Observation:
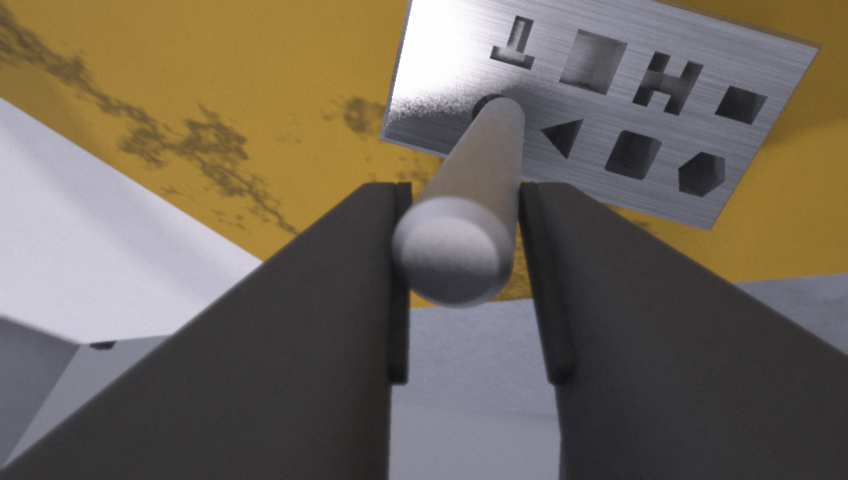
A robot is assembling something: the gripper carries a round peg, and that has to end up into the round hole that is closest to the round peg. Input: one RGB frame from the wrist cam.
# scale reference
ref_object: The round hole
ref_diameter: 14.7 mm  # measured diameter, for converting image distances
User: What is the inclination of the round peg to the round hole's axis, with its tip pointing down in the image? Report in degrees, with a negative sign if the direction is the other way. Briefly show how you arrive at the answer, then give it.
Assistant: Tip at [501, 120]
50 mm back along its center line: [484, 168]
If it were straight, that would be at [523, 174]
The difference has a component of 4.6 px up in the image
At about 5.81 px/mm, that's 4.6 / 5.81 = 0.8 mm
Its back end leans asin(0.8 / 50) = 1° that way, so its tip points down in the image
=> 1
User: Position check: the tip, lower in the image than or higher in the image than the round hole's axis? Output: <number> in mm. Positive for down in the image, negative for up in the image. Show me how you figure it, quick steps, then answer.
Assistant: Tip at [501, 120], round hole at [493, 116]
Gap along the axis ≈ 29.9 mm
Pushed straight in, it lands at [495, 104]
Its miss has a component of 12.3 px up in the image
Scale that way ≈ 3.09 px/mm
Offset = 12.3 / 3.09 = 4.0 mm
=> -4.0
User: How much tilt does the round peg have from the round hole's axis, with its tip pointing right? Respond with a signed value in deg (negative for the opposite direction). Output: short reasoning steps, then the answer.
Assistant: Tip at [501, 120]
50 mm back along its center line: [484, 168]
If it were straight, that would be at [523, 174]
The difference has a component of 39.2 px left
At about 6.03 px/mm, that's 39.2 / 6.03 = 6.5 mm
Its back end leans asin(6.5 / 50) = 7° that way, so its tip points right
=> 7
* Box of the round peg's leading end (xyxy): [484, 102, 519, 137]
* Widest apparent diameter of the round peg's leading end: 36 px
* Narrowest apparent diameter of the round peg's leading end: 34 px
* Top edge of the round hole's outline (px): [494, 93]
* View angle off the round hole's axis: 10 degrees
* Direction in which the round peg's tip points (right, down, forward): [0.22, -0.40, 0.89]
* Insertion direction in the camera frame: [0.09, -0.43, 0.90]
